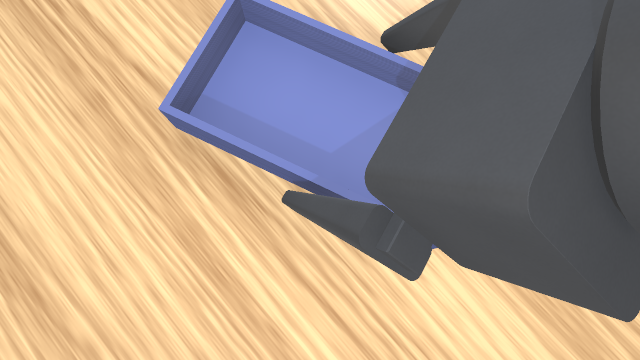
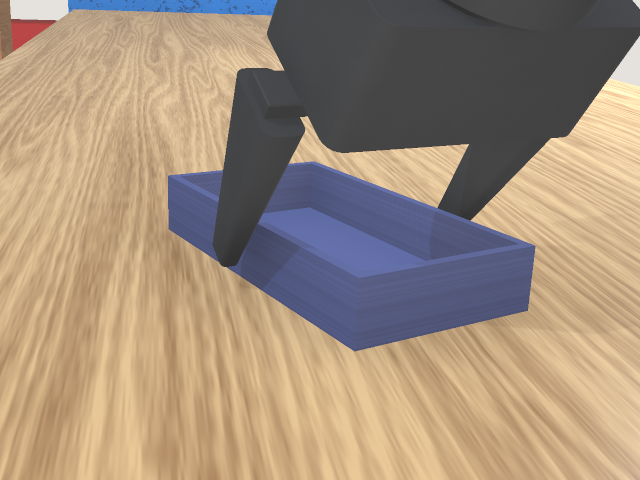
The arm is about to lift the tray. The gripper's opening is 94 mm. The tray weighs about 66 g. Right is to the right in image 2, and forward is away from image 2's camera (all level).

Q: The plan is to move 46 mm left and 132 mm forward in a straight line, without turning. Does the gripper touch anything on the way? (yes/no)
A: yes
